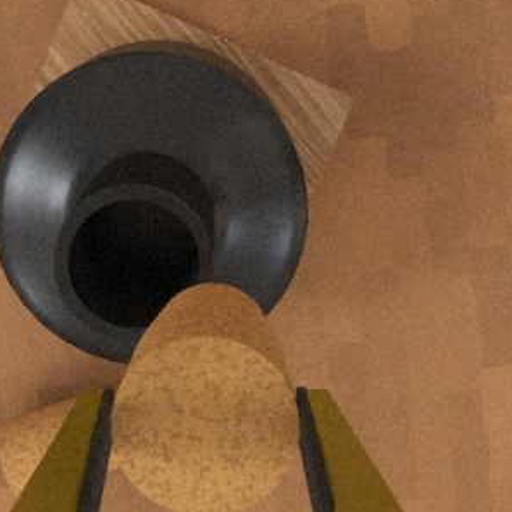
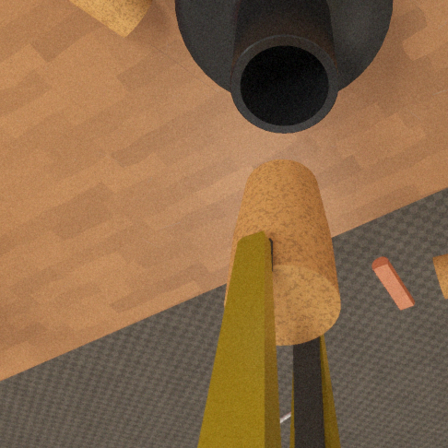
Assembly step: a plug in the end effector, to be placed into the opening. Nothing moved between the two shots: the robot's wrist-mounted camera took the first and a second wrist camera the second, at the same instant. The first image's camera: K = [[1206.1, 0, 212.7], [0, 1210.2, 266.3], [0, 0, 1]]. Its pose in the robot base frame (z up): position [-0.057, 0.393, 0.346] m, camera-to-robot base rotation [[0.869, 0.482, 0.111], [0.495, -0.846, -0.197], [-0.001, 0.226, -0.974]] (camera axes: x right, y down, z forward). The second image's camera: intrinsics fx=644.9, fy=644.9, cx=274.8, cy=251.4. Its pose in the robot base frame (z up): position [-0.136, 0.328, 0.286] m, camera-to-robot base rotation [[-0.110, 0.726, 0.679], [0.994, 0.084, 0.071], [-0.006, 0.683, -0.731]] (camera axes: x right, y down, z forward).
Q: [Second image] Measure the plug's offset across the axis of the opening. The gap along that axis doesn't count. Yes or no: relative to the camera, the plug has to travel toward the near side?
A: Yes
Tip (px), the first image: (212, 339)
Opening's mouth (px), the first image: (133, 264)
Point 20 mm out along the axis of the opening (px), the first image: (126, 289)
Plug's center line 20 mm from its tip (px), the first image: (209, 374)
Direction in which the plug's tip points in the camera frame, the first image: [0.02, -0.22, 0.98]
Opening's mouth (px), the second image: (284, 87)
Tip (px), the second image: (281, 189)
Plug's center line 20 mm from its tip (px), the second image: (282, 236)
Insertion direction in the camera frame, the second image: [0.01, -0.68, 0.73]
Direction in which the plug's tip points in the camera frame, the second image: [0.00, -0.67, 0.75]
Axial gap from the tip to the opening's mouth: 26.0 mm
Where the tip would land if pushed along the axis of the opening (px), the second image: (281, 137)
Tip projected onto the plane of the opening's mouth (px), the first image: (212, 301)
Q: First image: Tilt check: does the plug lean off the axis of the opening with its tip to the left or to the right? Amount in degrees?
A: 1 degree right
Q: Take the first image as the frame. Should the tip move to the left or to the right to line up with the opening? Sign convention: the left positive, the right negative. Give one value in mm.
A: 15.2
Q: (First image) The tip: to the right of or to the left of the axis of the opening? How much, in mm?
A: 15.2 mm right
